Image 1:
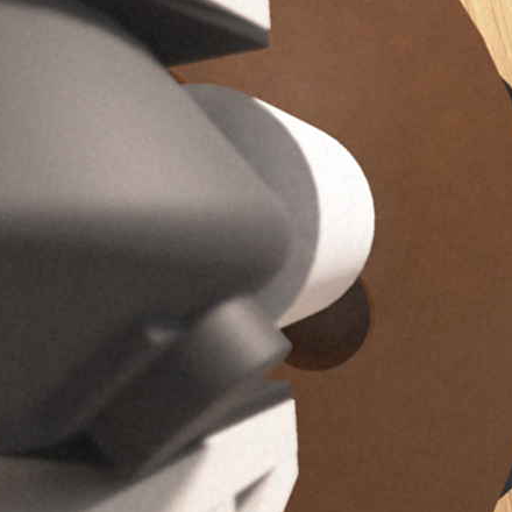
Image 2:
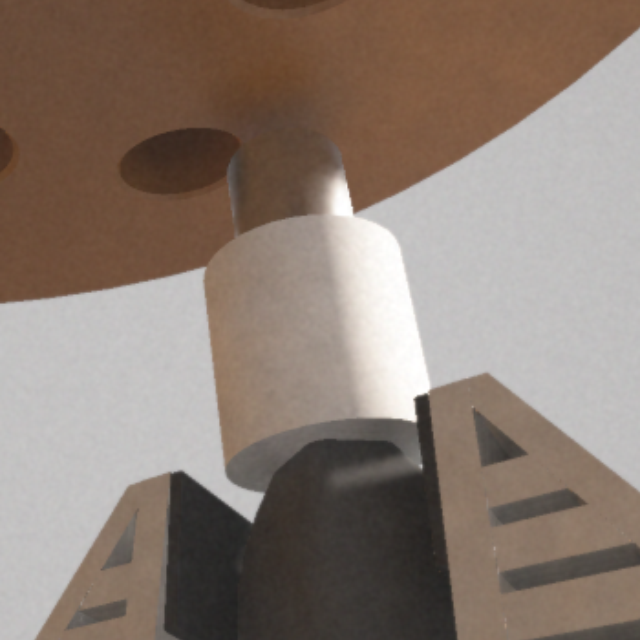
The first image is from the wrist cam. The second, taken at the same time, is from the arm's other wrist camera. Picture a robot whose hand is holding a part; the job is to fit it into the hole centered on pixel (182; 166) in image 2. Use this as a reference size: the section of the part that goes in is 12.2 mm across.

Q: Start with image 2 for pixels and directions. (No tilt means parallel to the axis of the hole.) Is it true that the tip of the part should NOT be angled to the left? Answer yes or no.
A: no

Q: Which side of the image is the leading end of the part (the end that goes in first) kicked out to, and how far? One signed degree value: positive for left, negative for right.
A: -4°

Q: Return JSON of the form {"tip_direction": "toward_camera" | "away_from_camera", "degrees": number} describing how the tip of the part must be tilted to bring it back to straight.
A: {"tip_direction": "toward_camera", "degrees": 8}

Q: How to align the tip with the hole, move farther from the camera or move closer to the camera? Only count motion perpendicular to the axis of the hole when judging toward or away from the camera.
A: farther

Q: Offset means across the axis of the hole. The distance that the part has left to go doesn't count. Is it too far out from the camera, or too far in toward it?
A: Too far in toward the camera, 3.6 mm.
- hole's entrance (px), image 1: x=313, y=315
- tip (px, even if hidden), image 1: x=311, y=221
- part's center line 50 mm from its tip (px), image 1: x=51, y=214
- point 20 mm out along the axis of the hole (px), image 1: x=290, y=337
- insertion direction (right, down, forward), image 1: [0.08, 0.03, 1.00]
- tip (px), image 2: x=283, y=164
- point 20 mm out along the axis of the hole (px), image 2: x=215, y=332
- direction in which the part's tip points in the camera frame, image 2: [-0.11, -0.90, 0.41]
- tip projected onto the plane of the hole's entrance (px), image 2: x=274, y=127
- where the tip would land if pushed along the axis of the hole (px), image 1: x=315, y=222

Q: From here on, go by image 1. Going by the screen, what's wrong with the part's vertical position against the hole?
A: It's high

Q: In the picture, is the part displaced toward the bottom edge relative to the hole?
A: No
